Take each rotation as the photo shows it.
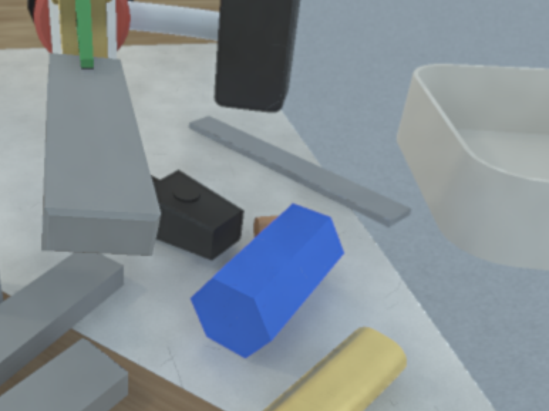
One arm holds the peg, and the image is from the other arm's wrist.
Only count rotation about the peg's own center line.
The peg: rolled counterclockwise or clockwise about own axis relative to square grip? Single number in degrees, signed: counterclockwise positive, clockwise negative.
-9

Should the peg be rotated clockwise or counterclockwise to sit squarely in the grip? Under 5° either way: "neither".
Counterclockwise
